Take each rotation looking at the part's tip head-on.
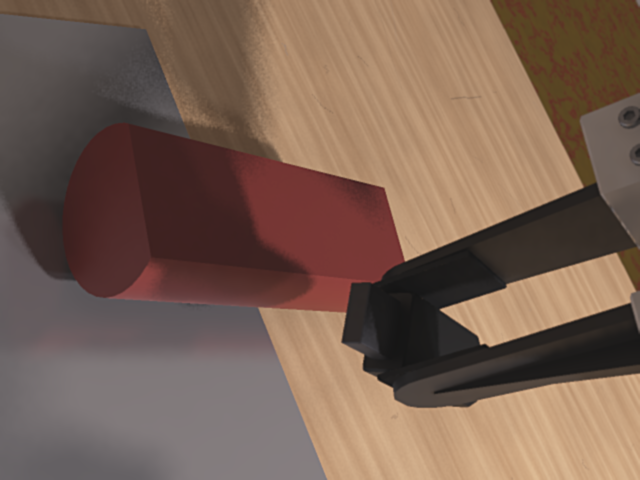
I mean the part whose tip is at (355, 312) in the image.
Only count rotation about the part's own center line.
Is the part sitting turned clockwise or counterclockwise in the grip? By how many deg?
Clockwise, 17°
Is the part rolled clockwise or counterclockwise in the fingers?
Clockwise
